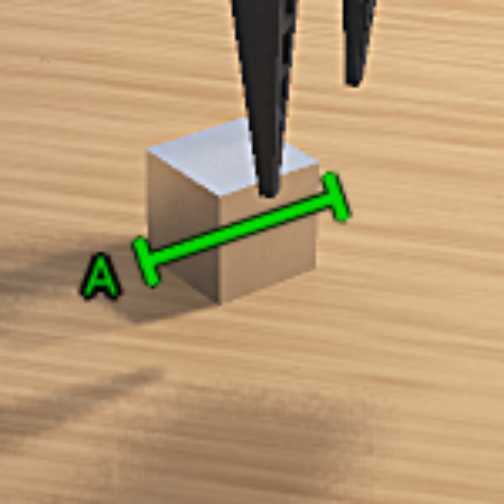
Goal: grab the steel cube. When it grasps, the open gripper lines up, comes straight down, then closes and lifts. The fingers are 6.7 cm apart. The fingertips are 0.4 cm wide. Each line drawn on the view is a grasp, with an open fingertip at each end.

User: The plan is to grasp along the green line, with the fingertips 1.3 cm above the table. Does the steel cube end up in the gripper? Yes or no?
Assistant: Yes
